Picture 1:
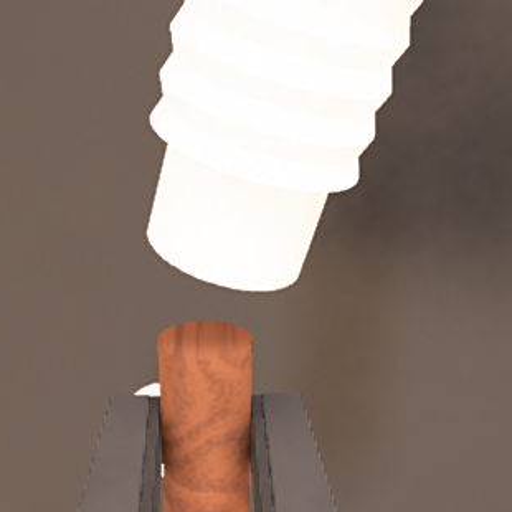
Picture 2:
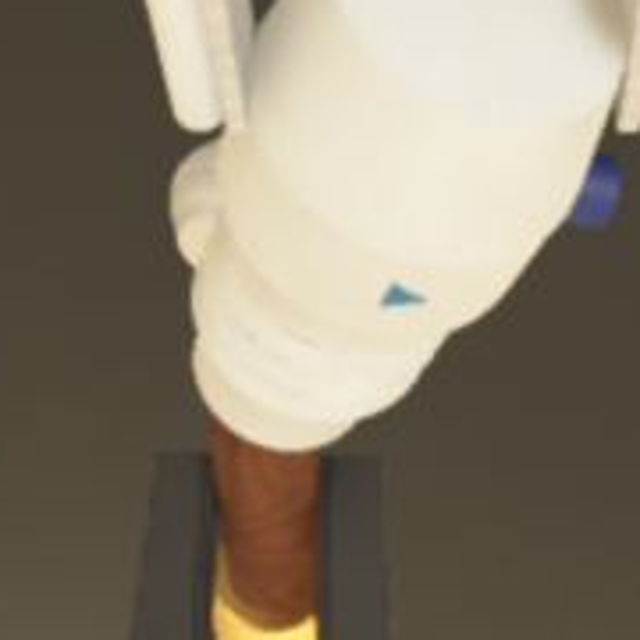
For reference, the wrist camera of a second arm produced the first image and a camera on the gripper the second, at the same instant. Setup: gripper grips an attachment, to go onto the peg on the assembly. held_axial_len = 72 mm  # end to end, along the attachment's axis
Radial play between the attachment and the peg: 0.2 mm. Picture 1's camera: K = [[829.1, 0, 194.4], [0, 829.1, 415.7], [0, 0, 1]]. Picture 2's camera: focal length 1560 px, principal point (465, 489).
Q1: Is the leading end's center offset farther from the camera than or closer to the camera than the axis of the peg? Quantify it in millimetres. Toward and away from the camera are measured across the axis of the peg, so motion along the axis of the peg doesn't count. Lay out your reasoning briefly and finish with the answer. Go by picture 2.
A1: Picture 2: leading end at (282, 368), peg at (264, 428)
Picture 1: leading end at (223, 251), peg at (205, 338)
Let g be the gap along the axis, d the offset away from picture 2's camera, and s the offset to the right in picture 2
s ≈ 2.8 mm
In picture 2 it looks 7.1 mm out along the axis: 0.53 g + 0.85 d - 0.01 s = 7.1
In picture 1 it looks 12.1 mm out along the axis: 0.92 g + 0.39 d + 0.04 s = 12.1
Solving: g = 12.9 mm, d = 0.4 mm
Final answer: 0.4 mm farther
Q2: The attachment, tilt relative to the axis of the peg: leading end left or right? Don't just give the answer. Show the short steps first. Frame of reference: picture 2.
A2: Leading end at (282, 368)
50 mm back along its center line: (406, 138)
If it were straight, that would be at (267, 68)
The difference has a component of 133.5 px right
At about 10.63 px/mm, that's 133.5 / 10.63 = 12.6 mm
Its tail end leans asin(12.6 / 50) = 15° that way, so its leading end points left
Final answer: left
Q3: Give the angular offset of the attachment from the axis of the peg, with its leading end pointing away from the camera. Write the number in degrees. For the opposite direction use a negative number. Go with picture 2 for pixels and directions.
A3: 9
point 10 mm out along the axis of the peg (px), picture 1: (204, 273)
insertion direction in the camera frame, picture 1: [0.02, 0.88, 0.48]
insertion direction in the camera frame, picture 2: [-0.07, 0.50, 0.86]
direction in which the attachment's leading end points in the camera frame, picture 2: [-0.33, 0.37, 0.87]
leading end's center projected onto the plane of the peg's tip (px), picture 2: (285, 425)
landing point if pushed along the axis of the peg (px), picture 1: (223, 337)
